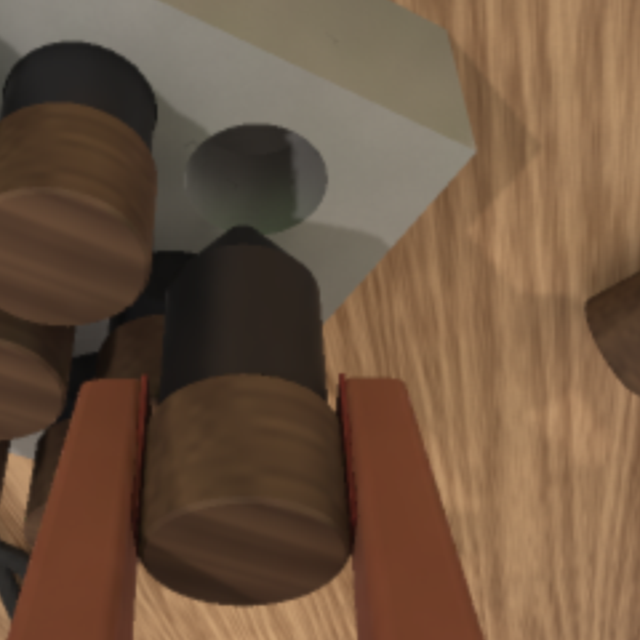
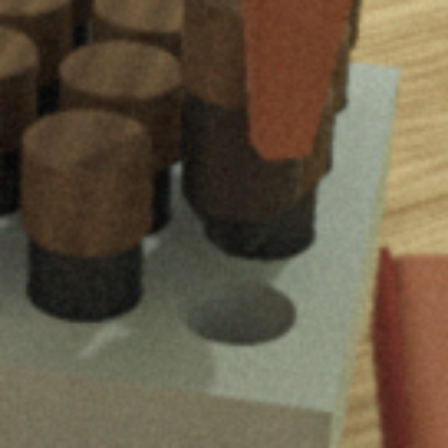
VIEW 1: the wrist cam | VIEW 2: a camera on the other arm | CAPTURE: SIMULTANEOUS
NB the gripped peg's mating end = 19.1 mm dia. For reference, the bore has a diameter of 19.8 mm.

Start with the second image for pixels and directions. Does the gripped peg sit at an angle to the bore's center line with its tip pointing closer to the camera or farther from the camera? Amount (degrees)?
0°
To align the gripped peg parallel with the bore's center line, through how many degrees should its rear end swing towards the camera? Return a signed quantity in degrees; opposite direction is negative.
0
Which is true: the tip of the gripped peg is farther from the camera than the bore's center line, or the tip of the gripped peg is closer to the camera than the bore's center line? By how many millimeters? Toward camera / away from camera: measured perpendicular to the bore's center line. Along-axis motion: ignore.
1.6 mm farther
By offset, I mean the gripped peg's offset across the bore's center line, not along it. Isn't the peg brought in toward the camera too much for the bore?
No
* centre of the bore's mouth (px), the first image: (255, 182)
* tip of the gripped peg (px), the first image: (242, 237)
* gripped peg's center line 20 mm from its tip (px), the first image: (243, 353)
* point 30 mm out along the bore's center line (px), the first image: (259, 346)
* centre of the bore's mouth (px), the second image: (237, 311)
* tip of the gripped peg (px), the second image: (235, 249)
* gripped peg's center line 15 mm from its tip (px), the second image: (241, 170)
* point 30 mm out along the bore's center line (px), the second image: (248, 153)
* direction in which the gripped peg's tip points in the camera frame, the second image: [-0.04, 0.86, 0.50]
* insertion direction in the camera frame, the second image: [-0.04, 0.86, 0.50]
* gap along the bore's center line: 10.9 mm
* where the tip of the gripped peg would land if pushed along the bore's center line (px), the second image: (231, 305)
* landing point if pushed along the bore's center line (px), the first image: (242, 184)
